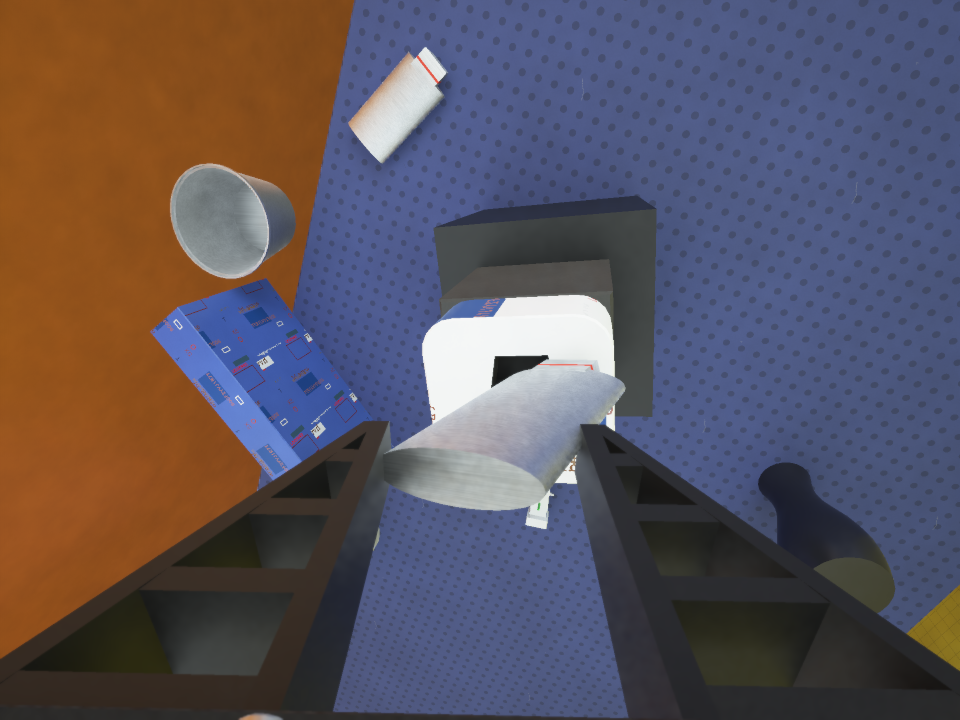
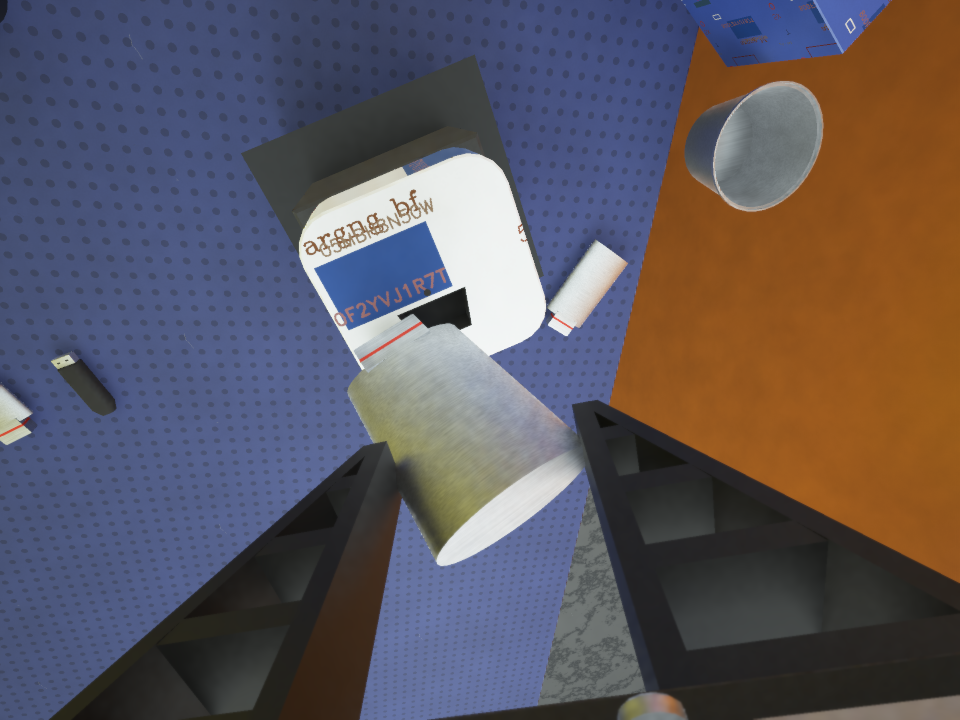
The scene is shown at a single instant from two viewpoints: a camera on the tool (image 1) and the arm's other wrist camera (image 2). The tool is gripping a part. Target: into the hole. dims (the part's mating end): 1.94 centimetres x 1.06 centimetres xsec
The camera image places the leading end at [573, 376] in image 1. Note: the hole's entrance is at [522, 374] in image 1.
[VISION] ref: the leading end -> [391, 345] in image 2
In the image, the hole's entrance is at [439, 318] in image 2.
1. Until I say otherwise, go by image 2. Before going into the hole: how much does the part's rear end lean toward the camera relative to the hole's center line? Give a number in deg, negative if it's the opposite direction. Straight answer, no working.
-4
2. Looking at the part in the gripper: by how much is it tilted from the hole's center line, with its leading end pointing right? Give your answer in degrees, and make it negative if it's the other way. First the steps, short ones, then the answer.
Leading end at [391, 345]
50 mm back along its center line: [468, 442]
If it were straight, that would be at [401, 450]
The difference has a component of 67.4 px right
At about 4.97 px/mm, that's 67.4 / 4.97 = 13.6 mm
Its rear end leans asin(13.6 / 50) = 16° that way, so its leading end points left
Answer: -16
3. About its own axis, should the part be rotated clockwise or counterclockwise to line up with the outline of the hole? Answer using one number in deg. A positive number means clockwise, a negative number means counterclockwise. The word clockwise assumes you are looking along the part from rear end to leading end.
3
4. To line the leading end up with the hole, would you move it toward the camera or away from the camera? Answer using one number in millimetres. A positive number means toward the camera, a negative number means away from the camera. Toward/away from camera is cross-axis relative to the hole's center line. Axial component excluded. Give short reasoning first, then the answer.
Image 2: leading end at [391, 345], hole at [439, 318]
Image 1: leading end at [573, 376], hole at [522, 374]
Let g be the gap along the axis, d the offset away from image 2's camera, and s the offset to the right in image 2
s ≈ -15.1 mm
In image 2 it looks 2.8 mm out along the axis: 0.39 g + 0.91 d + 0.12 s = 2.8
In image 1 it looks -4.5 mm out along the axis: 0.4 g - 0.9 d + 0.16 s = -4.5
Solving: g = 3.2 mm, d = 3.7 mm
Answer: 3.7
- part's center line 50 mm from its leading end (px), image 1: [500, 437]
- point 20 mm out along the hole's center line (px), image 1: [512, 402]
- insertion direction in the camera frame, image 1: [0.22, -0.35, 0.91]
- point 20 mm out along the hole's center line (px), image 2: [448, 347]
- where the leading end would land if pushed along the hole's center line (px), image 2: [390, 340]
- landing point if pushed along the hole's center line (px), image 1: [573, 372]
